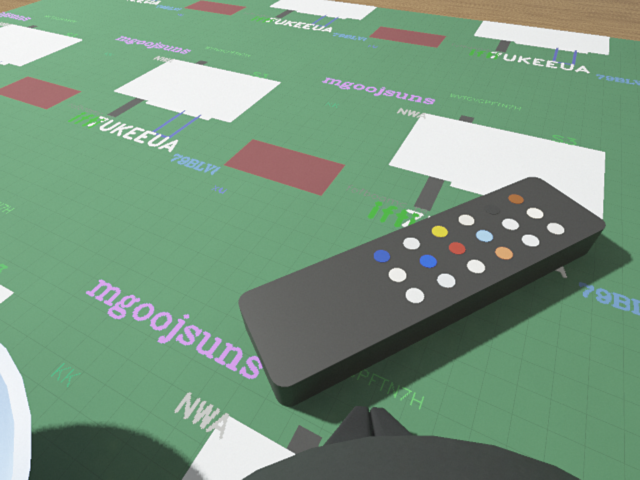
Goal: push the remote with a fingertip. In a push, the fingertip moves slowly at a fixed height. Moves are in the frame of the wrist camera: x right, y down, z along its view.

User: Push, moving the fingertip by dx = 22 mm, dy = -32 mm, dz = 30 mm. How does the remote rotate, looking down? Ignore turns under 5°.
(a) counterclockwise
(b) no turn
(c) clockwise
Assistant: c

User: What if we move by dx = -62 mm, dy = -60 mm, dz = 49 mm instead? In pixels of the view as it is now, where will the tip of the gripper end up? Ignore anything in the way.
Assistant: [224, 244]

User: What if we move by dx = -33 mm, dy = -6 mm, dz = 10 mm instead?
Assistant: [277, 391]

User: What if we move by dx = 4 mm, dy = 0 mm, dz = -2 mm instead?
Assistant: [380, 423]

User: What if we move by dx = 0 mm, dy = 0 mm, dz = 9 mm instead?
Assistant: [365, 408]
